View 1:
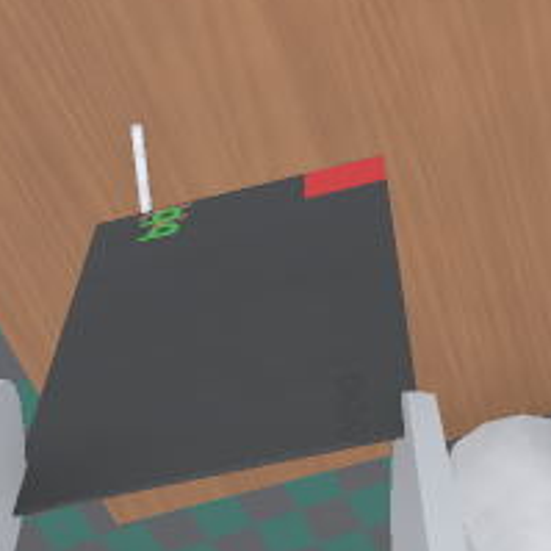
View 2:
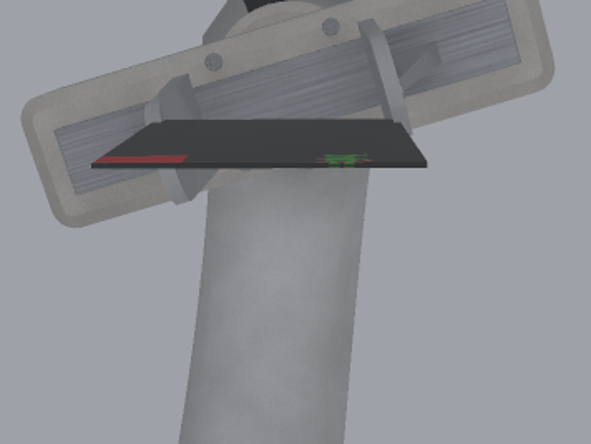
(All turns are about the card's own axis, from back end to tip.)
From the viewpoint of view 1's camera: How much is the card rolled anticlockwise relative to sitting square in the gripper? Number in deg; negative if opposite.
16
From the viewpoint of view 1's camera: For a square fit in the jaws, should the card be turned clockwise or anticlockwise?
Clockwise
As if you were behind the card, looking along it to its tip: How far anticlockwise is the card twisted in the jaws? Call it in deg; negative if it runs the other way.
16
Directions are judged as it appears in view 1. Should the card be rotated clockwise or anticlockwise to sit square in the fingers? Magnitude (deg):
Clockwise, 16 deg
